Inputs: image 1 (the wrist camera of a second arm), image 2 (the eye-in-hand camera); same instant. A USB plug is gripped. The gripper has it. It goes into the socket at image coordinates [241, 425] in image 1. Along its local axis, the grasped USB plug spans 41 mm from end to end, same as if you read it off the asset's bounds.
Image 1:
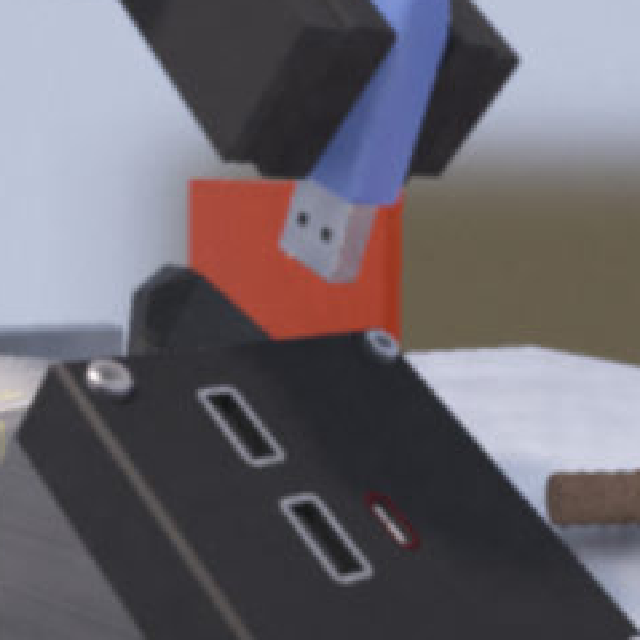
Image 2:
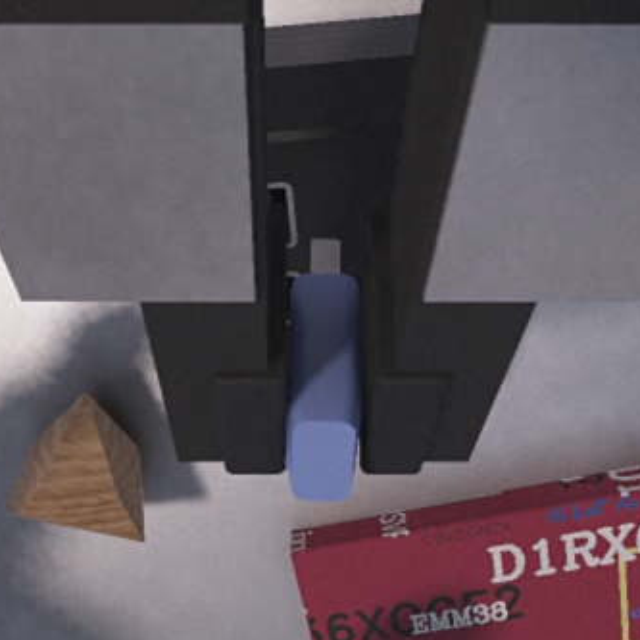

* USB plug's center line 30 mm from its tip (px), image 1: (376, 53)
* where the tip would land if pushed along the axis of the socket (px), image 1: (250, 374)

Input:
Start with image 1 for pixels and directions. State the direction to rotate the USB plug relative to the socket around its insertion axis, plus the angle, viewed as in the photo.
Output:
counterclockwise, 5.3°

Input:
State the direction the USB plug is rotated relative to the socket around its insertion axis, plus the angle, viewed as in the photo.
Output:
clockwise, 5.3°
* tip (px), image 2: (323, 275)

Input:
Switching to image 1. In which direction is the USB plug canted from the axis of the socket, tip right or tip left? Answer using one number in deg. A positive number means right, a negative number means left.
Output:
14.3

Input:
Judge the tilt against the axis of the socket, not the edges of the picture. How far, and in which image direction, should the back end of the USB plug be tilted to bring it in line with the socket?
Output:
14.3° to the right
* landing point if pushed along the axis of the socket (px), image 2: (320, 171)
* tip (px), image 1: (316, 265)
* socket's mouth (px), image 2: (274, 217)

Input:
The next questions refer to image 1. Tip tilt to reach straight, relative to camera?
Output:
9.3° away from the camera.

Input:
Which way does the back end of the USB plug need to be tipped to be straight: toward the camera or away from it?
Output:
The back end needs to be tipped toward the camera.

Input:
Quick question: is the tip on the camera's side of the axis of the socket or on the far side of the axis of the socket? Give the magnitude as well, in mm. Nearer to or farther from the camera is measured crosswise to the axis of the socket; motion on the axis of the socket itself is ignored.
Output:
far side, 11.9 mm

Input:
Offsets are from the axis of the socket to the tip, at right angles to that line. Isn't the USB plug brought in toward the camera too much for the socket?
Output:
No
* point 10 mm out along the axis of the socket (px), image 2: (274, 263)
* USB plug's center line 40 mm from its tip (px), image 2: (322, 456)
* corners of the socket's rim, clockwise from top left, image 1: (203, 395), (230, 391), (279, 455), (252, 460)
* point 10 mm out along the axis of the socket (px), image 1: (272, 373)
